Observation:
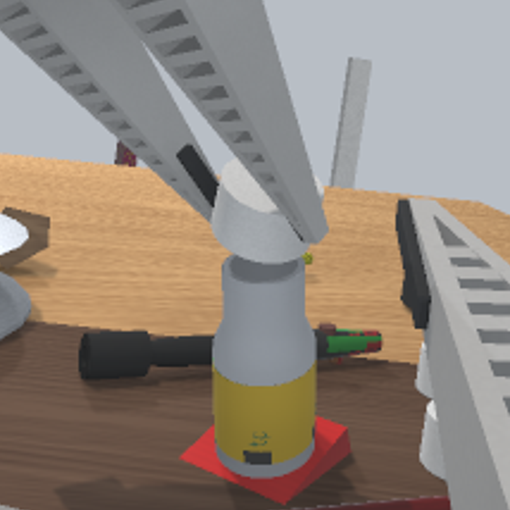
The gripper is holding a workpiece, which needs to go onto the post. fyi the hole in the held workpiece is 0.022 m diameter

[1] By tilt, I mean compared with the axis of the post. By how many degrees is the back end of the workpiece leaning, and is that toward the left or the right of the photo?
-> 12°, toward the right.
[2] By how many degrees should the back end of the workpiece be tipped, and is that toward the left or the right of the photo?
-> 12°, toward the left.
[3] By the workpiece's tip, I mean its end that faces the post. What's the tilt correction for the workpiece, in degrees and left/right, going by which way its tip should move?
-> 12° right
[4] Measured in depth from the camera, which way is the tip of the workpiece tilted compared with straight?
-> Away from the camera
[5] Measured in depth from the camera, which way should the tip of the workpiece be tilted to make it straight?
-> Toward the camera
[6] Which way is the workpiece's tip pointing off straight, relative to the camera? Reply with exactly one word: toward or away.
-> away
